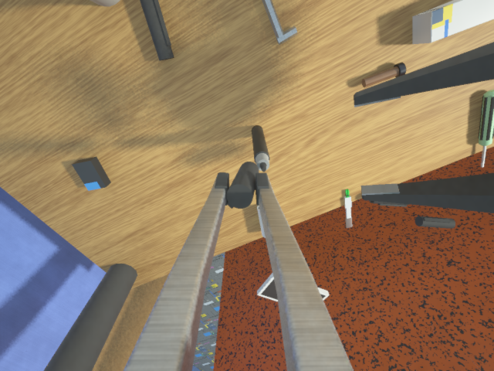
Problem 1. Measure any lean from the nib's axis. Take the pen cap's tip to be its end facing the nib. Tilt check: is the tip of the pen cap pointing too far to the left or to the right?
right

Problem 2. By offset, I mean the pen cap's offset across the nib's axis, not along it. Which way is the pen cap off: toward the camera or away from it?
Toward the camera, 2.8 mm.

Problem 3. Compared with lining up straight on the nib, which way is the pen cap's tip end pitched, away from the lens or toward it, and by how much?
Away from the lens, 10°

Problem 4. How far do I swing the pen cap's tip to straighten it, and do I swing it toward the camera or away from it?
10°, toward the camera

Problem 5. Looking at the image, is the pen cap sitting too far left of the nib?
Yes

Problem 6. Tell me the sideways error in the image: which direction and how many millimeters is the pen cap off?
Left, 12.1 mm
